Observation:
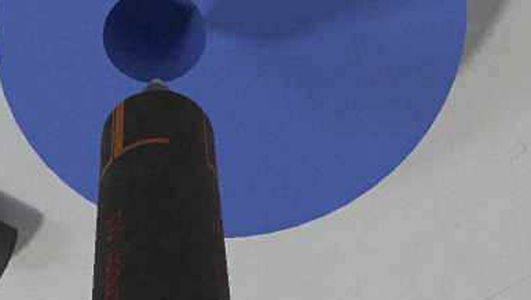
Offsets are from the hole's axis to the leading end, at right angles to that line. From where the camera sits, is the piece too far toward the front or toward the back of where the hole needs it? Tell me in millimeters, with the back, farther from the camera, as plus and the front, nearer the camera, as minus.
+1 mm

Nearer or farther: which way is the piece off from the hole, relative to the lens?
Farther

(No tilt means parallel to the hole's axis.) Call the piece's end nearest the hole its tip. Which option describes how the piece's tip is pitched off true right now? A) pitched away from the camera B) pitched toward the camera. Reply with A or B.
A

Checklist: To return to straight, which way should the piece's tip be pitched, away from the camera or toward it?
The tip should be pitched 3° toward the camera.
